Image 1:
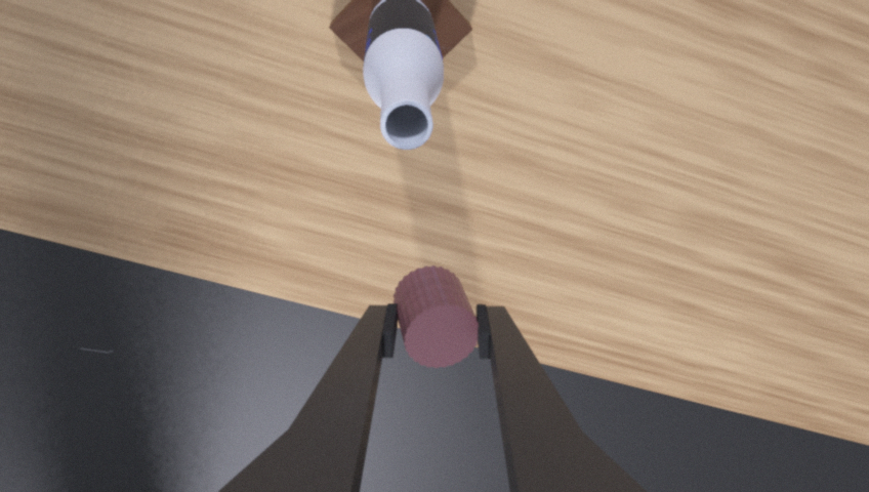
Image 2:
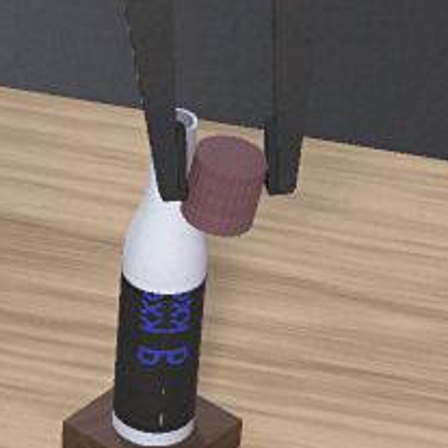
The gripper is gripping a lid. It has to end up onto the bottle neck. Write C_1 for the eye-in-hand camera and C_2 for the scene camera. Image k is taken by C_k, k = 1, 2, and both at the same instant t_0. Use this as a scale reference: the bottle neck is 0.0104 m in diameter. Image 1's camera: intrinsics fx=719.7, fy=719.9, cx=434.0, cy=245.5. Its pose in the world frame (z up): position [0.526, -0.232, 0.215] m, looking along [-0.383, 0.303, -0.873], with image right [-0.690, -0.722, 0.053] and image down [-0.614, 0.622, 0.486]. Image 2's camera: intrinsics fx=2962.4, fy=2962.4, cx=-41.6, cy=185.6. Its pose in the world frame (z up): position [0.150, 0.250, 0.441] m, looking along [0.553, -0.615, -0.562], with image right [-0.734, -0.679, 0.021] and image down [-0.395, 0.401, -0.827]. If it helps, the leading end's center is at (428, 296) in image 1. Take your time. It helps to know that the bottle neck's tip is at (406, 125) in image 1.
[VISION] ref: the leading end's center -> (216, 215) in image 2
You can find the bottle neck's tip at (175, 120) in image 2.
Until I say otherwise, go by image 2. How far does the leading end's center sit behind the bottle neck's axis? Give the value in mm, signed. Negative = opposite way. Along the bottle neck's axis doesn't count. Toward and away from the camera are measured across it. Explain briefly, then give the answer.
Image 2: leading end at (216, 215), bottle neck at (175, 120)
Image 1: leading end at (428, 296), bottle neck at (406, 125)
Let g be the gap along the axis, d the offset away from image 2's camera, and s the offset to the right in image 2
s ≈ 10.7 mm
In image 2 it looks -19.7 mm out along the axis: 0.84 g + 0.54 d - 0.01 s = -19.7
In image 1 it looks 37.9 mm out along the axis: 0.34 g - 0.92 d + 0.19 s = 37.9
Solving: g = 1.4 mm, d = -38.5 mm
Final answer: -38.5
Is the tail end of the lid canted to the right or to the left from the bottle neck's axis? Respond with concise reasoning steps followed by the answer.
Leading end at (216, 215)
10 mm back along its center line: (226, 177)
If it were straight, that would be at (219, 176)
The difference has a component of 6.8 px to the right
At about 4.72 px/mm, that's 6.8 / 4.72 = 1.4 mm
Its tail end leans asin(1.4 / 10) = 8° that way, so its leading end points to the left
Final answer: right
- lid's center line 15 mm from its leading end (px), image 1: (441, 335)
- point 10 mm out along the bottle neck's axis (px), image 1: (407, 143)
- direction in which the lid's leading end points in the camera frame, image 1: [-0.20, -0.49, 0.85]
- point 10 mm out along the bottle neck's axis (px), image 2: (177, 82)
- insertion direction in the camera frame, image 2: [-0.02, 0.83, 0.56]
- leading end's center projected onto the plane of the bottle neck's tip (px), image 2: (216, 220)
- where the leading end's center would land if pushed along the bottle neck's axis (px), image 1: (427, 293)
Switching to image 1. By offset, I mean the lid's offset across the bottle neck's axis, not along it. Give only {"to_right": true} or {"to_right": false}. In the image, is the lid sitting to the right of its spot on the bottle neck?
{"to_right": true}
